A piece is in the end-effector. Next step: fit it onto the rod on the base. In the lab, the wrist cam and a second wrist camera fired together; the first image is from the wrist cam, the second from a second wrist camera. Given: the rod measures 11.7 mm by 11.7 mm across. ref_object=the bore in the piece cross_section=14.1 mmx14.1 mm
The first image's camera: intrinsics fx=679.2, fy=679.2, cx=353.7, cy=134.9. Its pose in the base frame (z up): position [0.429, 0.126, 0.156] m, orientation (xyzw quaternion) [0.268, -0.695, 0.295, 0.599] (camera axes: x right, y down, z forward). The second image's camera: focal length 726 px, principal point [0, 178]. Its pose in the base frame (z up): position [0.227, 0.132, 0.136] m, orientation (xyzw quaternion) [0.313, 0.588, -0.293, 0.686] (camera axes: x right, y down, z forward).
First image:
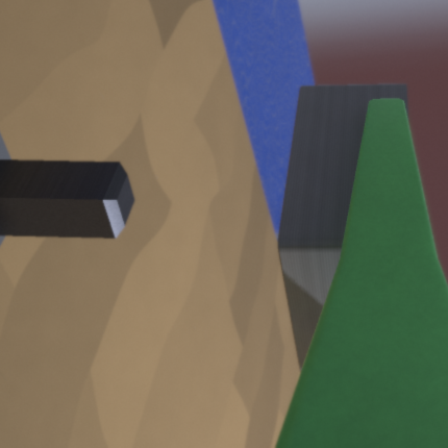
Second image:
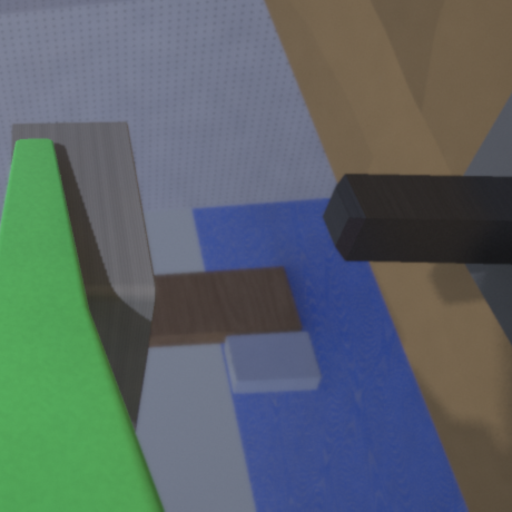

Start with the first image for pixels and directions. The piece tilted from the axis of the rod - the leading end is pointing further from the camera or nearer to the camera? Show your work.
If it were straight, the piece would be seen about 85° from end-on
It's seen about 83° from end-on
Its back end leans 85 - 83 = 2° nearer to the camera, so its leading end points further from the camera
Answer: Further
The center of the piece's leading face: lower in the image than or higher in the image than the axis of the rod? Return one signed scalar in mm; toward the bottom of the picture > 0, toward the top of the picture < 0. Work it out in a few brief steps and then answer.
Leading end at [301, 230], rod at [126, 200]
Gap along the axis ≈ 39.2 mm
Pushed straight on, it lands at [103, 226]
Its miss has a component of 26.6 px toward the bottom of the picture
Scale that way ≈ 4.86 px/mm
Offset = 26.6 / 4.86 = 5.5 mm
Answer: 5.5
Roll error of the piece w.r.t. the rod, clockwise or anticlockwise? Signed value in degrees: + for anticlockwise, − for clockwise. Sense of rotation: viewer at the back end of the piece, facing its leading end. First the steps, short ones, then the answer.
Across its leading end, its midline runs from [290, 322] to [309, 158]
Matched to the rod, that would run from [290, 320] to [309, 160]
So it's rolled about 2° anticlockwise
Answer: 2
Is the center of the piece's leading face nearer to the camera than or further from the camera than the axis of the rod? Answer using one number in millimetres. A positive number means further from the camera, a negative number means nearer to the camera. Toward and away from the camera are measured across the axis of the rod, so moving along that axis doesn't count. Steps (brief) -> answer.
The first image: leading end at [301, 230], rod at [126, 200]
The second image: leading end at [130, 278], rod at [334, 217]
Let g be the gap along the axis, d the offset away from the first image's camera, and s the offset downward in the first image
s ≈ 5.5 mm
In the first image it looks 33.0 mm out along the axis: 0.94 g + 0.33 d - 0.01 s = 33.0
In the second image it looks 11.9 mm across the axis (down is positive): -1.0 d + 0.03 s = 11.9
Solving: g = 39.3 mm, d = -11.7 mm
Answer: -11.7
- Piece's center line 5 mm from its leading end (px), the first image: [326, 230]
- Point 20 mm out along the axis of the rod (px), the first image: [218, 202]
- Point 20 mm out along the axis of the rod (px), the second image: [228, 215]
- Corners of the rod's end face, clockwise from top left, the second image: [334, 187], [348, 217], [334, 246], [322, 216]
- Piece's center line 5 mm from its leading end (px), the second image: [103, 278]
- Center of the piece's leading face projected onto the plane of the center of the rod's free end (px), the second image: [347, 283]
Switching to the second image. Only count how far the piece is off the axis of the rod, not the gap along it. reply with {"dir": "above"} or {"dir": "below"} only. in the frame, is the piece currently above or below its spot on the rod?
{"dir": "below"}
